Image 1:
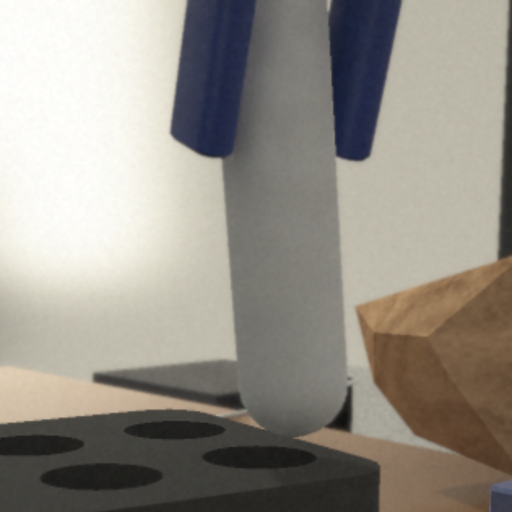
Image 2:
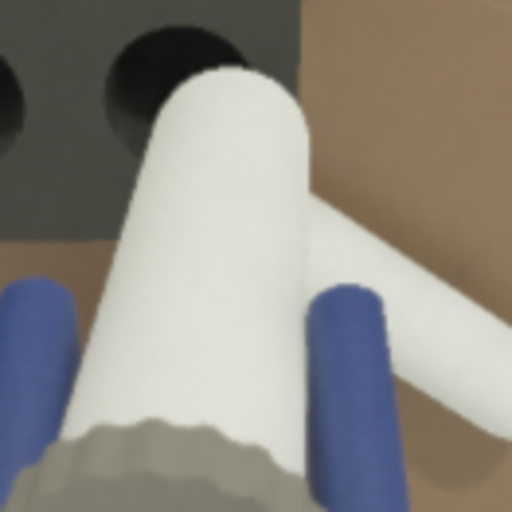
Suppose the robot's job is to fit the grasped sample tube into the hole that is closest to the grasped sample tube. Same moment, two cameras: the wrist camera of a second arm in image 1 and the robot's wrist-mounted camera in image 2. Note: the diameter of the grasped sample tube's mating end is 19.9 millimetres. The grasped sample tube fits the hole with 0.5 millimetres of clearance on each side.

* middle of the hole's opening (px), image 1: x=259, y=456
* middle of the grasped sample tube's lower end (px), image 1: x=296, y=434
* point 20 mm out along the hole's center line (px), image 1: x=259, y=347
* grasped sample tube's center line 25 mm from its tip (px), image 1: x=287, y=298
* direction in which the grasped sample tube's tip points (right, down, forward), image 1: [0.08, 0.97, 0.22]
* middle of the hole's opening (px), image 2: x=180, y=100
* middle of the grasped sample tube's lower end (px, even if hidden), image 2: x=235, y=118
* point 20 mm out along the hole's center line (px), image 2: x=177, y=165
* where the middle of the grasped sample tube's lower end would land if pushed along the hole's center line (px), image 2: x=234, y=107
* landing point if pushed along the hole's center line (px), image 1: x=296, y=453
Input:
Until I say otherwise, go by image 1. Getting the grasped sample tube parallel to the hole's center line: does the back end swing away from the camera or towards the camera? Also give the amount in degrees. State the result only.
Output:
2° away
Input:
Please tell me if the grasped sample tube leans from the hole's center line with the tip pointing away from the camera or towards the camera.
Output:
away
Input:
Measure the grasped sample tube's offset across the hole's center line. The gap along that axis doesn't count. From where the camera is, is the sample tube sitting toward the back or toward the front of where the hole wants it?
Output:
back
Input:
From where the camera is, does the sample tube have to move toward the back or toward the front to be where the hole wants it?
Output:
front
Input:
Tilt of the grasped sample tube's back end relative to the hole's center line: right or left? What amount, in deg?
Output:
4° left
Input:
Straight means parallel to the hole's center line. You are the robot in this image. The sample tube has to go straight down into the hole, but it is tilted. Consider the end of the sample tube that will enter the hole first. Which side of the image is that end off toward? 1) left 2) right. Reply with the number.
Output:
2
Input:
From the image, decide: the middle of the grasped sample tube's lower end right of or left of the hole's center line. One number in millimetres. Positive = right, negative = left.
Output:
7
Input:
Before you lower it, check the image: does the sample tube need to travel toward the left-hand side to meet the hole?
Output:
Yes
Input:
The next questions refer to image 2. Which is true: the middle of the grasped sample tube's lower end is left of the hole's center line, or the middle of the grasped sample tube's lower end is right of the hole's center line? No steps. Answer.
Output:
right
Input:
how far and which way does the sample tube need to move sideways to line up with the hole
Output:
7 mm left
